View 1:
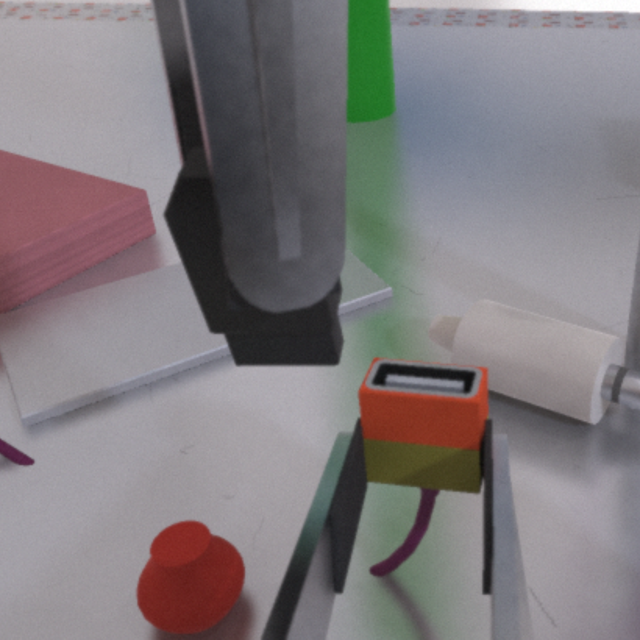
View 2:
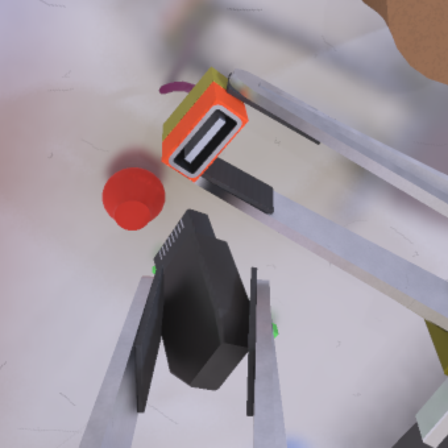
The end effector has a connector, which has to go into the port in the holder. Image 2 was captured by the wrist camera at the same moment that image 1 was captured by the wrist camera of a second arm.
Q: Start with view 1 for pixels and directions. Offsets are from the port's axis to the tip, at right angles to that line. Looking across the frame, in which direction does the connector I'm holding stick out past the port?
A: To the left.

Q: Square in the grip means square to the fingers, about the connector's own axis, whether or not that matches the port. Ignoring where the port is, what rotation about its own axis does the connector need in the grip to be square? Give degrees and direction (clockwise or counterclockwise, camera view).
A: 33° counterclockwise

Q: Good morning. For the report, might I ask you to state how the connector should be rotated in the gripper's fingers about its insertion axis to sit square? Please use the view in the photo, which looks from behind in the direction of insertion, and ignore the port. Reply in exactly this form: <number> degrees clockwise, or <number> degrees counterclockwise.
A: 33 degrees counterclockwise

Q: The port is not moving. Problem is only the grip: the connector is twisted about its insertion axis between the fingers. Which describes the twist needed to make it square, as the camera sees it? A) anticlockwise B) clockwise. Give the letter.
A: A

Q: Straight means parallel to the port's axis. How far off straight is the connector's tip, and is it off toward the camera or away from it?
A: 13°, away from the camera

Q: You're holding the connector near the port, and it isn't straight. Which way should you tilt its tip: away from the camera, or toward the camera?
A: toward

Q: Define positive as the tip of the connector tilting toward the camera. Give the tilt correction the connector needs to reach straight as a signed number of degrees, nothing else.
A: 13

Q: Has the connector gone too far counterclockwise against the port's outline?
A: Yes

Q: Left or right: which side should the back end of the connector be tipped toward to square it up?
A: Right

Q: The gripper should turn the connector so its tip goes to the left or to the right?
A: So the tip goes to the left.

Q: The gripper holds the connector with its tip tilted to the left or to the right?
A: The tip is tilted to the right.
